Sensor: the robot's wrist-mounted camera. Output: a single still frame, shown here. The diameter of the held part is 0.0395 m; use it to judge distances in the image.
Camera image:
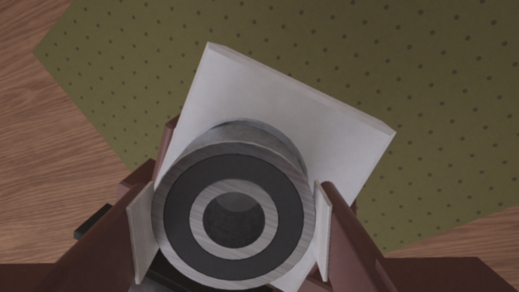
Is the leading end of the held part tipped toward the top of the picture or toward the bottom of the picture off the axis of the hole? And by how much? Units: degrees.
0.2° up
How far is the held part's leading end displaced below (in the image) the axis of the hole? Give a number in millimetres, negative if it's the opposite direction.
0.0
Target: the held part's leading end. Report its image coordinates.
[237, 189]
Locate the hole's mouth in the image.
[242, 182]
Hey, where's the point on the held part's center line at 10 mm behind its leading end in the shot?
[236, 204]
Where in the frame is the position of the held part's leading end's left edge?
[172, 189]
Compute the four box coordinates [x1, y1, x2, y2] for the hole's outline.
[183, 120, 305, 238]
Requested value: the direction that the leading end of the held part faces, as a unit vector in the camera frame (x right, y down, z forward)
[-0.02, -0.26, 0.97]
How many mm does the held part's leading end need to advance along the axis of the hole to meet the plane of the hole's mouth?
5.4 mm
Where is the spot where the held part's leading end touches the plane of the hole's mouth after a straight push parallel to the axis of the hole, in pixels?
[242, 182]
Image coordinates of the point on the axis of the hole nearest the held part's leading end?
[238, 189]
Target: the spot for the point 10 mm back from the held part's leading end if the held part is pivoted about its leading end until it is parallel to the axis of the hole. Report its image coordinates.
[228, 203]
